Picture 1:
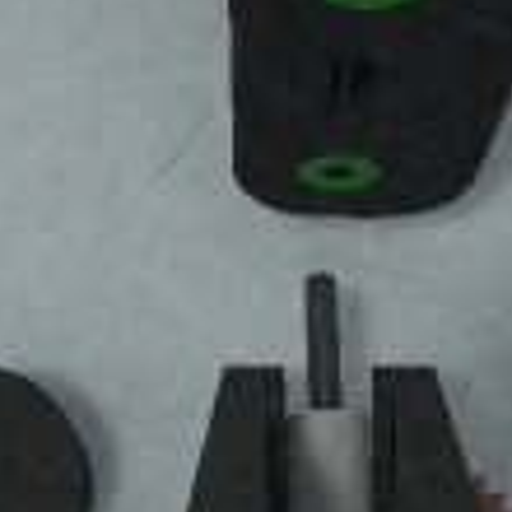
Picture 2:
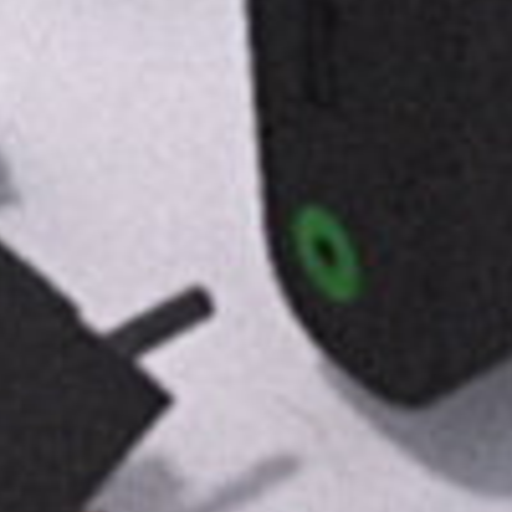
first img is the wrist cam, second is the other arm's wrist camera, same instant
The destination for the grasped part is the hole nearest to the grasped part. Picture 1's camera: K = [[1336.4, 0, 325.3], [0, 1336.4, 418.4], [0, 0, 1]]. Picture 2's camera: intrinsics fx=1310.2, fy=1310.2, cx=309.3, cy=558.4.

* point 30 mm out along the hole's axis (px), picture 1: (342, 405)
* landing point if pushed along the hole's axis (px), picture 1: (319, 172)
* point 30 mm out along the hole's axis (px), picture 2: (85, 380)
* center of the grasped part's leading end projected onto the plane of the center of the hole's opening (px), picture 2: (312, 244)
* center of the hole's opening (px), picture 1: (339, 172)
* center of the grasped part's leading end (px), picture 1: (319, 276)
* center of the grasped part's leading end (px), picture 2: (207, 298)

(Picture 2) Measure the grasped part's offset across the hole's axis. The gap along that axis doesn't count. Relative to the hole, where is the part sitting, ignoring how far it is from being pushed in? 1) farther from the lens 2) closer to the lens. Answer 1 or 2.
1

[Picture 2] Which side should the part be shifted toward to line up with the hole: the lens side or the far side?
the lens side

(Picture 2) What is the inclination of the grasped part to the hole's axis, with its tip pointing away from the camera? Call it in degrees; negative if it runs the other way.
1
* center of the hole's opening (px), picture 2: (326, 254)
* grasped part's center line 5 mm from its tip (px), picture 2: (168, 320)
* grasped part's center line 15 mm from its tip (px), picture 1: (324, 394)

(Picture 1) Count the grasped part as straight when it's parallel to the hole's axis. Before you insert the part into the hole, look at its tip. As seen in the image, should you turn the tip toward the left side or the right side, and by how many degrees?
The right side, 2 degrees

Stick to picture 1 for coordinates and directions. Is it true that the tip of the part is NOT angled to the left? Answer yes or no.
no

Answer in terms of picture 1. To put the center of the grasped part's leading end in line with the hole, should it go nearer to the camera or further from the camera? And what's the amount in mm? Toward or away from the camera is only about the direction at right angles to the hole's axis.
0.0 mm
